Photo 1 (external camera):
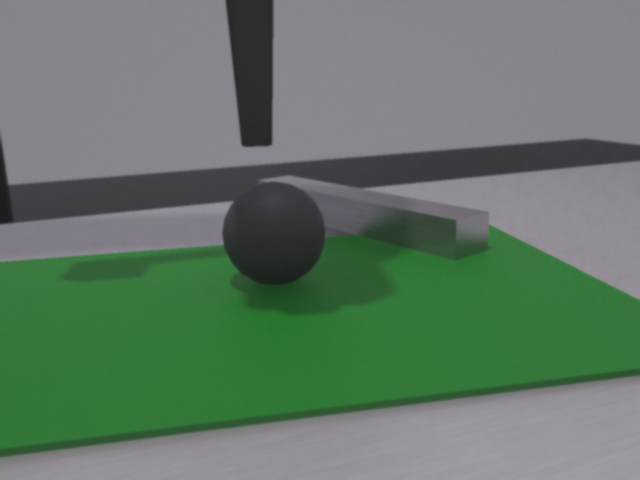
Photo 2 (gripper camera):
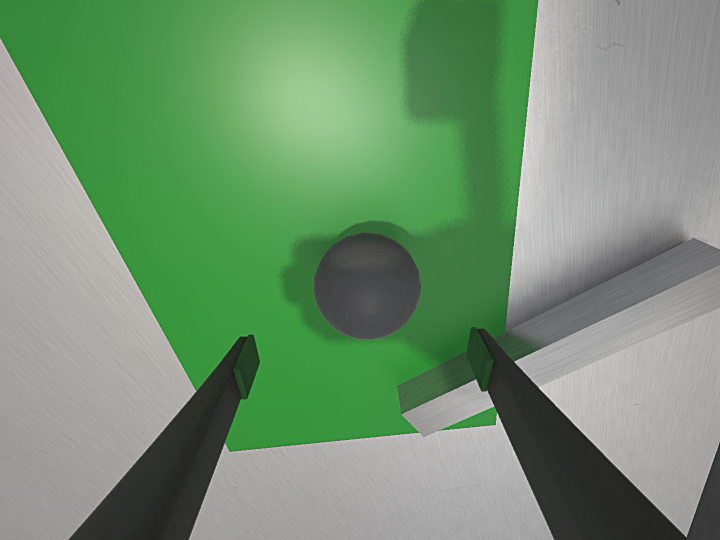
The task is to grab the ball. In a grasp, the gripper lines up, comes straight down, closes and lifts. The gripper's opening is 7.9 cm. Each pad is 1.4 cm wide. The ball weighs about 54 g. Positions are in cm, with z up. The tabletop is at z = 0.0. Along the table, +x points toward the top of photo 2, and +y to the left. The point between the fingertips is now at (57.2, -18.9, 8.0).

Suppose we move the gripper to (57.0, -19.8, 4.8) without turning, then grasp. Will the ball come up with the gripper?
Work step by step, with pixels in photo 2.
Open fingertips: (294, 303) and (463, 298)
Their height above the table: 4.8 cm
Way in: clear.
The fingers overlap it by 0.8 cm from their tips.
They meet a corner or a slope.
That's too steep for friction to hold.
Answer: No.
